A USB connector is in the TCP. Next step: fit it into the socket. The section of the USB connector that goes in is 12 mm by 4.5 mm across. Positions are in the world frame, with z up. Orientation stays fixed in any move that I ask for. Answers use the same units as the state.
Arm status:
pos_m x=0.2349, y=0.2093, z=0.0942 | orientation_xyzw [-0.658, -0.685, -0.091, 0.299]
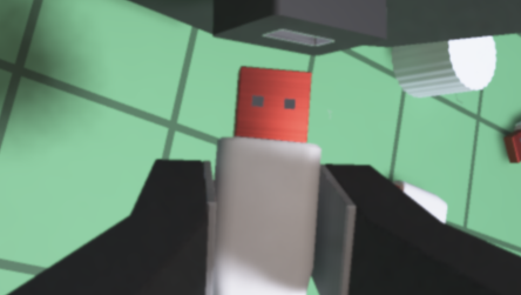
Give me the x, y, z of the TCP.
x=0.2349, y=0.2093, z=0.0942

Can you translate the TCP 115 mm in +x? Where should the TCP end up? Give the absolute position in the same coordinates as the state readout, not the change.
x=0.3499, y=0.2093, z=0.0942
